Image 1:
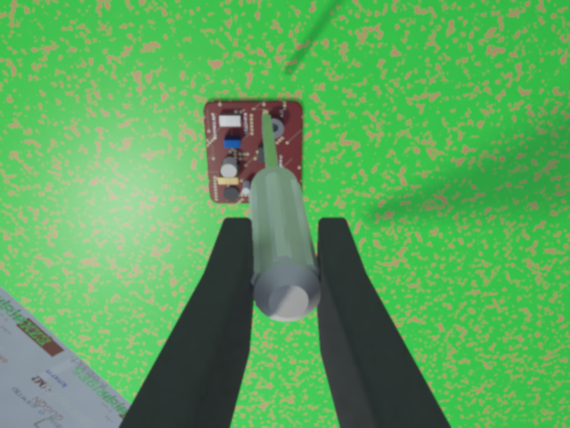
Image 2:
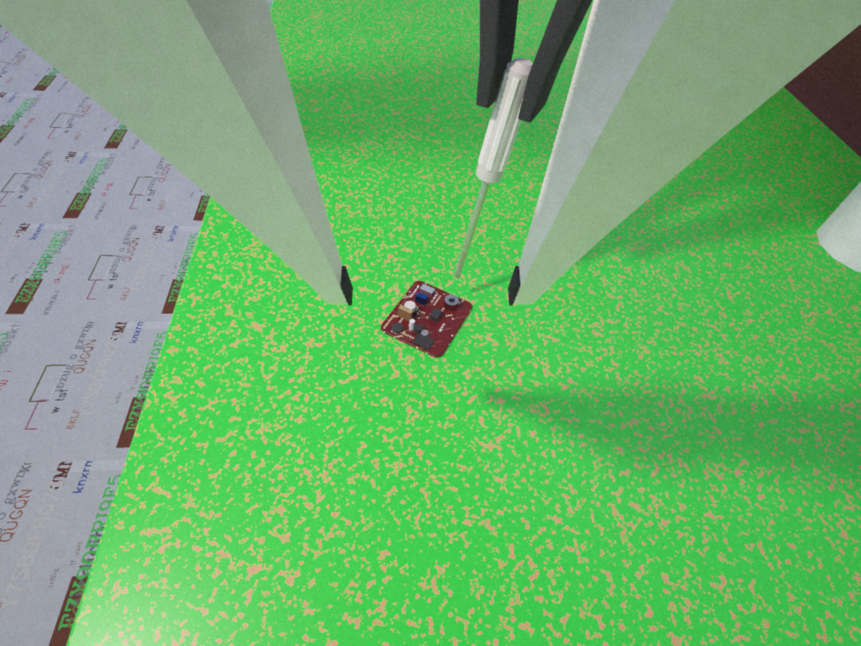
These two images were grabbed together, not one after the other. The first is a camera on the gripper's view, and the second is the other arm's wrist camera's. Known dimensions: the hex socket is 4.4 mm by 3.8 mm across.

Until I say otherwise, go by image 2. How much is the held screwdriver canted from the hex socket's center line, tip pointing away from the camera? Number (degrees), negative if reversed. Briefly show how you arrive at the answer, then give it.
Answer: Tip at (456, 276)
50 mm back along its center line: (476, 213)
If it were straight, that would be at (468, 215)
The difference has a component of 3.7 px farther from the camera
At about 1.11 px/mm, that's 3.7 / 1.11 = 3.3 mm
Its tail end leans asin(3.3 / 50) = 4° that way, so its tip points closer to the camera
Answer: -4
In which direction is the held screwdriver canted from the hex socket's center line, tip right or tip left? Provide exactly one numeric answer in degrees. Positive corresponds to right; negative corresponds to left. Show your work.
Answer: Tip at (456, 276)
50 mm back along its center line: (476, 213)
If it were straight, that would be at (468, 215)
The difference has a component of 7.8 px right
At about 1.76 px/mm, that's 7.8 / 1.76 = 4.4 mm
Its tail end leans asin(4.4 / 50) = 5° that way, so its tip points left
Answer: -5
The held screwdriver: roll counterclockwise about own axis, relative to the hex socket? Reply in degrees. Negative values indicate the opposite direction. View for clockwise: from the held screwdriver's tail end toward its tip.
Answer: 0
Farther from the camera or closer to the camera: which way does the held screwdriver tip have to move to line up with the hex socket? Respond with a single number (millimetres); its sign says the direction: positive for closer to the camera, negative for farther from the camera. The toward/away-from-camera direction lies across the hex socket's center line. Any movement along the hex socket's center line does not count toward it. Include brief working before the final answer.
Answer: Image 2: tip at (456, 276), hex socket at (451, 299)
Image 1: tip at (266, 117), hex socket at (273, 128)
Let g be the gap along the axis, d the offset away from image 2's camera, and s the offset to the right in image 2
s ≈ 0.4 mm
In image 2 it looks 15.1 mm out along the axis: 0.67 g + 0.74 d = 15.1
In image 1 it looks -4.4 mm out along the axis: 0.38 g - 0.86 d - 0.33 s = -4.4
Solving: g = 11.5 mm, d = 10.0 mm
Answer: 10.0
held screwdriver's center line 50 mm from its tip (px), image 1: (271, 159)
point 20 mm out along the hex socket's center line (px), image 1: (272, 147)
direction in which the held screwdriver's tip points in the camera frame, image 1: [-0.06, -0.43, 0.90]
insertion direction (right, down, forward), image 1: [0.00, -0.51, 0.86]
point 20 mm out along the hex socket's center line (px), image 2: (455, 278)
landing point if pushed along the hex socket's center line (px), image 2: (454, 288)
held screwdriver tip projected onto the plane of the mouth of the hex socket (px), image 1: (266, 107)
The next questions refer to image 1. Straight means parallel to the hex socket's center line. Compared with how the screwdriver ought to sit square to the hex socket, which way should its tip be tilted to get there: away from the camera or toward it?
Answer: Toward it
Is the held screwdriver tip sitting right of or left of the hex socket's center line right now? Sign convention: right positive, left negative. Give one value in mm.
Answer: -3.3
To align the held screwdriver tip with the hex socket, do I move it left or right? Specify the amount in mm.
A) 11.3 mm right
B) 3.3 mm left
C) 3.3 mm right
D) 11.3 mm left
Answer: C
